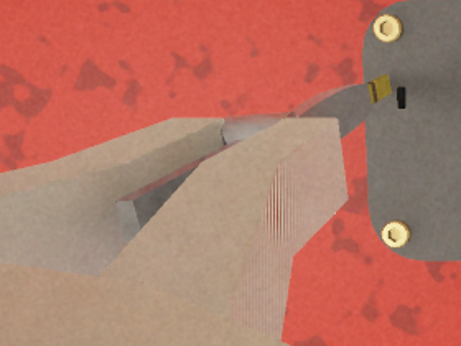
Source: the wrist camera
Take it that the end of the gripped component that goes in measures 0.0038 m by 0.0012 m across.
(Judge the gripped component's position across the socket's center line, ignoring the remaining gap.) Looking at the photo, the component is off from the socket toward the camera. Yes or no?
No
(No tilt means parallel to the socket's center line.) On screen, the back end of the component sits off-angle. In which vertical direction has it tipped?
Down
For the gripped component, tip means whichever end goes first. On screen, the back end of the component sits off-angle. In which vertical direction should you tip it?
Up
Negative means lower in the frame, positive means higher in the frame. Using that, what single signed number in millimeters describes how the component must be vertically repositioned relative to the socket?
-2.9 mm
